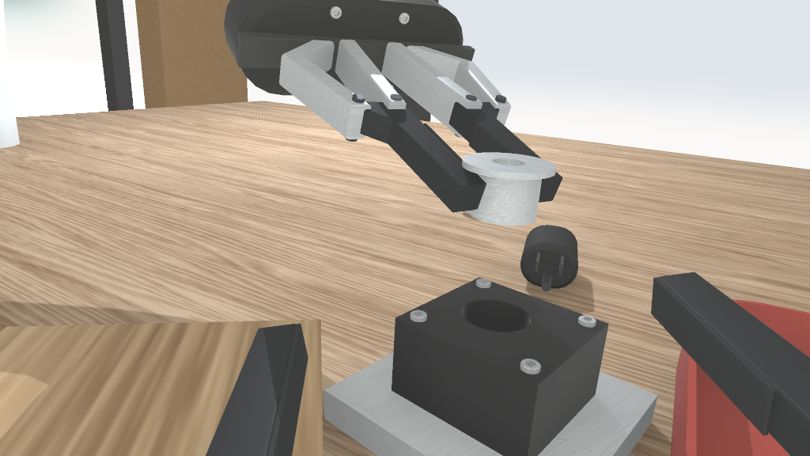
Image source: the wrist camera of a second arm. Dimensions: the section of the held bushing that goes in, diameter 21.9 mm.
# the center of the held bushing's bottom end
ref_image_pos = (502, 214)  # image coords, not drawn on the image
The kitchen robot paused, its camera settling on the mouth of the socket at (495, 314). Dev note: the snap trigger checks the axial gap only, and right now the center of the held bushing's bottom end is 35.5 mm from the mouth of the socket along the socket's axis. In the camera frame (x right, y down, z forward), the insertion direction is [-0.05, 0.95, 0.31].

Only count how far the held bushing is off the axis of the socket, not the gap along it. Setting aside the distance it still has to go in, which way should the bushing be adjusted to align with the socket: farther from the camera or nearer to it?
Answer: Nearer
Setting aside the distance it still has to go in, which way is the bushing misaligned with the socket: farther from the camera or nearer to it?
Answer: Farther
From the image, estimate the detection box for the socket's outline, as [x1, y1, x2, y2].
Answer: [461, 299, 530, 331]
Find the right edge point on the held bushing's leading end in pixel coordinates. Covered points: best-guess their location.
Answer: (536, 218)
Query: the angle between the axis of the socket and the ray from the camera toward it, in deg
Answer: 63.6°
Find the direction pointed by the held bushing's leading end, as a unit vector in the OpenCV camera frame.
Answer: [-0.05, 0.94, 0.33]
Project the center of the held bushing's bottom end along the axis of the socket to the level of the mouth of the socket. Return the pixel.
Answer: (491, 311)
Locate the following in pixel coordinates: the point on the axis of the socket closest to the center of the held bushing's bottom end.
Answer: (507, 216)
